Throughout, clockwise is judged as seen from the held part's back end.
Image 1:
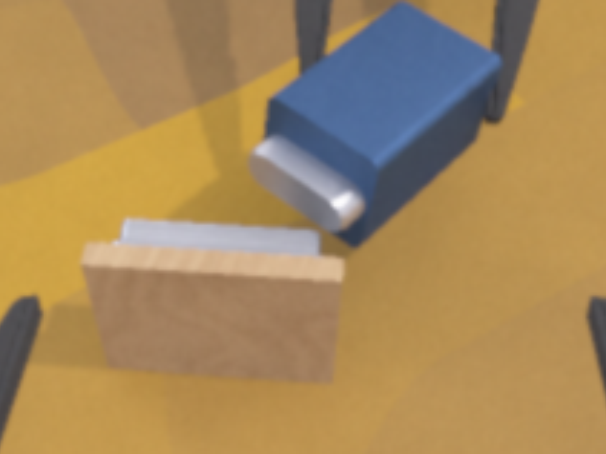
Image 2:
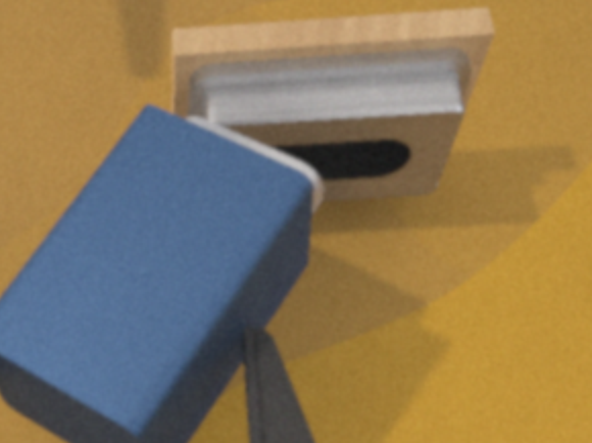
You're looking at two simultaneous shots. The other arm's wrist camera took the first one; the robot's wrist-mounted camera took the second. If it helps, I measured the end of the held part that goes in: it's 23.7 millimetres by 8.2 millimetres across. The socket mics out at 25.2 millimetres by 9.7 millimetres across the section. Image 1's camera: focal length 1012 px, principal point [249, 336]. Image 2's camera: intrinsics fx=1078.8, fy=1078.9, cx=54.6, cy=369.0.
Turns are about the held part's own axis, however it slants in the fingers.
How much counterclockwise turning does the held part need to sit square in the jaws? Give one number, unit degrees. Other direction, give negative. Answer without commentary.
-6

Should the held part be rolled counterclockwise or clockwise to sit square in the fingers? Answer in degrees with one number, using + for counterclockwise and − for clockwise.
-6
